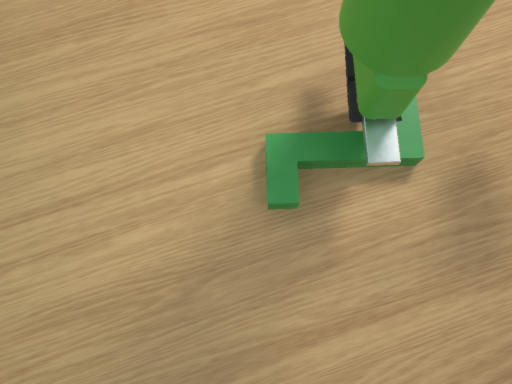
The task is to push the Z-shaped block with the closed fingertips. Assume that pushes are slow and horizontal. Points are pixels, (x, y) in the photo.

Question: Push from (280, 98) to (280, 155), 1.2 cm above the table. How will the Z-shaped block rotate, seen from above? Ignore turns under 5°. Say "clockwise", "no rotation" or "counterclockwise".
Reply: counterclockwise
